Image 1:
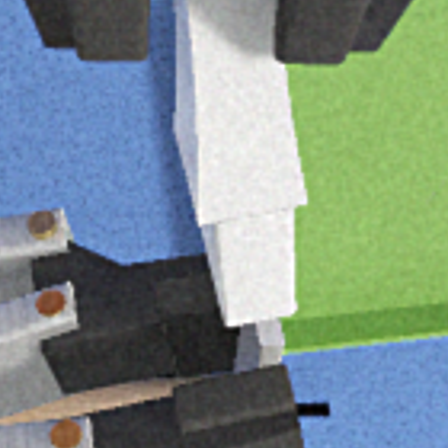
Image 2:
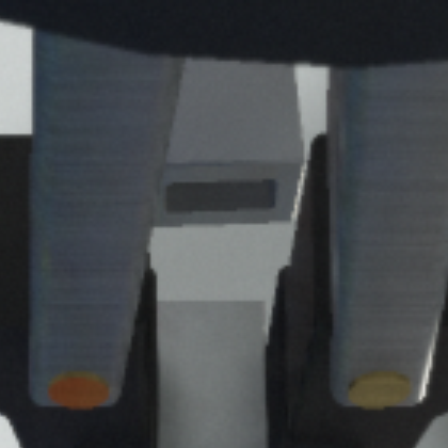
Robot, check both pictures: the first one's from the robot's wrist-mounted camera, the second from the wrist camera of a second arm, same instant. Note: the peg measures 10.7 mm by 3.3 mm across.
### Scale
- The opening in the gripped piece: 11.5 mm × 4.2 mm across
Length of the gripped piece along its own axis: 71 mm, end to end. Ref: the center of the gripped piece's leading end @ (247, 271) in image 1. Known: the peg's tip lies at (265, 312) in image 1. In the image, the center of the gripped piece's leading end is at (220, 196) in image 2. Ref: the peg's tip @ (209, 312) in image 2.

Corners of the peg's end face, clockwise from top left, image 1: (246, 282), (270, 279), (285, 344), (260, 346)
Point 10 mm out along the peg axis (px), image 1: (272, 269)
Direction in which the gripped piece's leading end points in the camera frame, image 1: [0.13, 0.59, 0.80]
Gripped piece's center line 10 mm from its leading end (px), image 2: (213, 116)
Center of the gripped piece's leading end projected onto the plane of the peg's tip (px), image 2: (222, 284)
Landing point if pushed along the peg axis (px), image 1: (240, 322)
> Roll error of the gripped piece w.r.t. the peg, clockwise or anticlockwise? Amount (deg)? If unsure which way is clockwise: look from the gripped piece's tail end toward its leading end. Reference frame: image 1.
1.6° anticlockwise
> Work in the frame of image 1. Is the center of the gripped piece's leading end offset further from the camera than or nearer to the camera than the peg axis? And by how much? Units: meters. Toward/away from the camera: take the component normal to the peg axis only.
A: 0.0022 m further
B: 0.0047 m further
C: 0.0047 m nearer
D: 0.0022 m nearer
D
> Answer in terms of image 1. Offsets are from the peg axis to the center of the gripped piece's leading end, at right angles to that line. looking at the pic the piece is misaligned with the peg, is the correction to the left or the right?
to the right
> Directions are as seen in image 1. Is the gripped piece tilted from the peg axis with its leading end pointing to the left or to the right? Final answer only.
Right
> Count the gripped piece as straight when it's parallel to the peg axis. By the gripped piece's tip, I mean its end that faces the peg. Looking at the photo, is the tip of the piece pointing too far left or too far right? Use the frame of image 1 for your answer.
It's pointing too far right.
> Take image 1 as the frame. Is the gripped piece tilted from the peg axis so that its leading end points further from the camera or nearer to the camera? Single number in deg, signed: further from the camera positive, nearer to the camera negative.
-1.3
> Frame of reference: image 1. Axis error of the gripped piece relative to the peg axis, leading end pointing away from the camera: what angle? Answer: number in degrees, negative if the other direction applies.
-1.3
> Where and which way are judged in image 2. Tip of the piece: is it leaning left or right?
Right.
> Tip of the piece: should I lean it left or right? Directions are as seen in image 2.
Left.
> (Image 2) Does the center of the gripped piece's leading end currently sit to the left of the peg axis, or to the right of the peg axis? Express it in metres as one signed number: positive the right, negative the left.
0.0013
